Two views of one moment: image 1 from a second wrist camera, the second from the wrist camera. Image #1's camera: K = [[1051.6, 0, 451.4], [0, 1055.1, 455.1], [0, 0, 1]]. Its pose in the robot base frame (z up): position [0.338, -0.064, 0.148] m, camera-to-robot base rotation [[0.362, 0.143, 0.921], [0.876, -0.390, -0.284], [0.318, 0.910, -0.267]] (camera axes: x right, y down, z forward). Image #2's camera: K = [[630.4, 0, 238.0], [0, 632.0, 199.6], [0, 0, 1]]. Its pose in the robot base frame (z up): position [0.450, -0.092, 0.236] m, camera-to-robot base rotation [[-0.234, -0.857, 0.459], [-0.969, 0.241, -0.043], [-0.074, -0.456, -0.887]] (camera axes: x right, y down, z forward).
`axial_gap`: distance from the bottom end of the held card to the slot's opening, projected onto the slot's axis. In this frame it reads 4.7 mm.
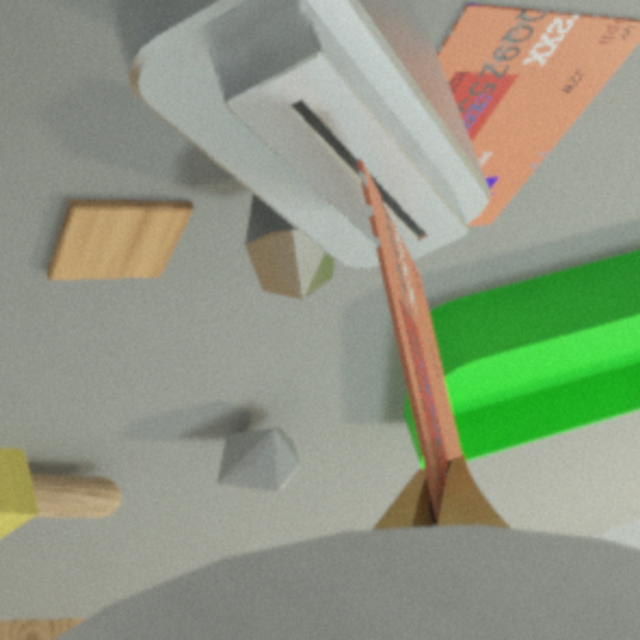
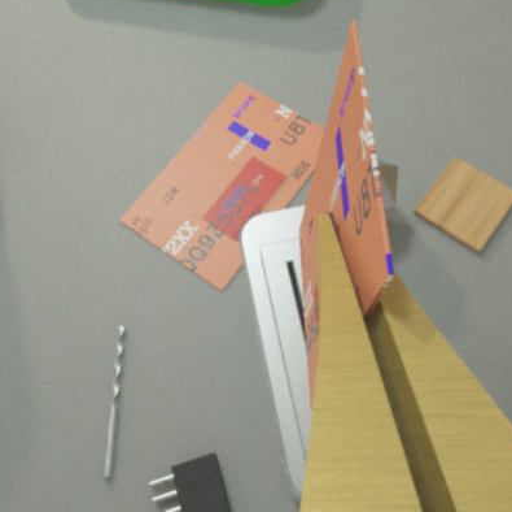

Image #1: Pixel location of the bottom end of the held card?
(392, 224)
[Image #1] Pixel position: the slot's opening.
(368, 180)
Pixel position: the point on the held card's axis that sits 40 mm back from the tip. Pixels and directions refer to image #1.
(441, 439)
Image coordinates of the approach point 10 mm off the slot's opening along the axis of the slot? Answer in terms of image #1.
(385, 230)
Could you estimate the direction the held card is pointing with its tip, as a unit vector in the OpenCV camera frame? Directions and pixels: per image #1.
[-0.22, -0.96, 0.19]
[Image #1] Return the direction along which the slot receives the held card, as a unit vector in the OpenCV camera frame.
[-0.32, -0.91, 0.27]
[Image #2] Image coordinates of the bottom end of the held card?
(305, 313)
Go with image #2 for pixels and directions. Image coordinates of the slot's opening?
(310, 348)
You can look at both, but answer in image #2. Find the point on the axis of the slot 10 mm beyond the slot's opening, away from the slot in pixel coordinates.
(311, 339)
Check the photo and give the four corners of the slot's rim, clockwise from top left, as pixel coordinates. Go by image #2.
(287, 263), (292, 262), (336, 445), (330, 446)
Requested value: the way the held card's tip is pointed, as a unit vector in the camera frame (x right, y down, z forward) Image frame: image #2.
[-0.04, 0.52, 0.85]
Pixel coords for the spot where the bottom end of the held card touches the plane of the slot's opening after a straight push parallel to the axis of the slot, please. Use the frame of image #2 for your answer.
(305, 318)
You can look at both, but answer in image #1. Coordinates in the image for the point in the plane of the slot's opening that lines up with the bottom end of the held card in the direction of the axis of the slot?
(384, 202)
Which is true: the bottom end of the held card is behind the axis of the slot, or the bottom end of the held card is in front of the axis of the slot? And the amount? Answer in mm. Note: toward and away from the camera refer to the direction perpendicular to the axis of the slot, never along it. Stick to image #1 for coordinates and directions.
behind, 8.8 mm
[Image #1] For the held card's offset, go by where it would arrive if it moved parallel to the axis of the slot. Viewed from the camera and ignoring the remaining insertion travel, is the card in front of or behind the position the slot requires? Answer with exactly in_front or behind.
behind
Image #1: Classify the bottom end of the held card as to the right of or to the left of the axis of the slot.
right
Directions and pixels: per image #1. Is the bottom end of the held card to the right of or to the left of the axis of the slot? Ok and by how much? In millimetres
right, 1.4 mm
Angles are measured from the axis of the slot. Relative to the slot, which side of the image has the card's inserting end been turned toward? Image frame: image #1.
Right
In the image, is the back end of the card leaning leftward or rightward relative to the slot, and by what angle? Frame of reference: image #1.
Leftward, 6°
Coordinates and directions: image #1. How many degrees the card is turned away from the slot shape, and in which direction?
10° clockwise
